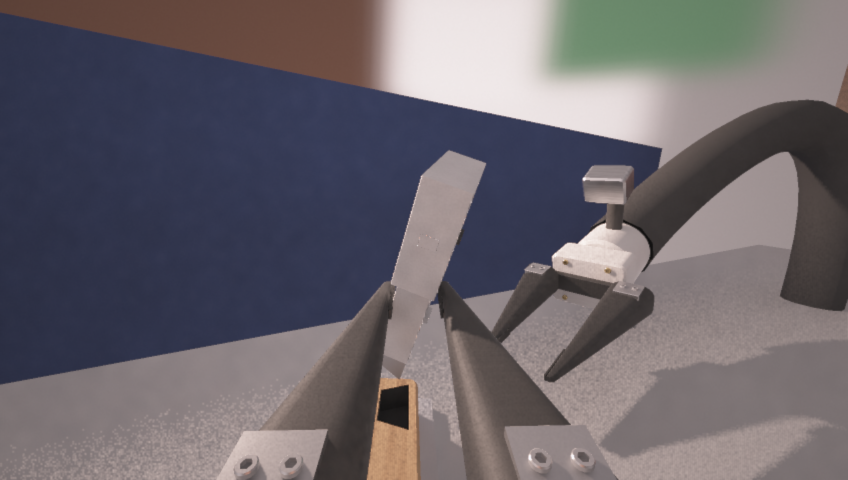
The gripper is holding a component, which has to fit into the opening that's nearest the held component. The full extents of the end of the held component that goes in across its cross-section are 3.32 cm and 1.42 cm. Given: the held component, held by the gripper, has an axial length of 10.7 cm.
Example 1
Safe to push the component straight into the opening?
Not yet. Tilt the component's rear end 11° left and 18° away from the camera, pivoting on its leading end. Turn it 14° counterclockwise, as seen from its rear end. Move the component 6.2 mm toward the camera. Then slide it straight in.

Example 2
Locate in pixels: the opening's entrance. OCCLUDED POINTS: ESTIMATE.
[393, 404]

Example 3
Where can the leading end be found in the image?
[396, 352]

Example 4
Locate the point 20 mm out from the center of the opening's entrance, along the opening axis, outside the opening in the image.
[395, 371]

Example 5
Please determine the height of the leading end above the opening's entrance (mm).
27.7

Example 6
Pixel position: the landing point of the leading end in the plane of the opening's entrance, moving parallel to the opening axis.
[394, 397]
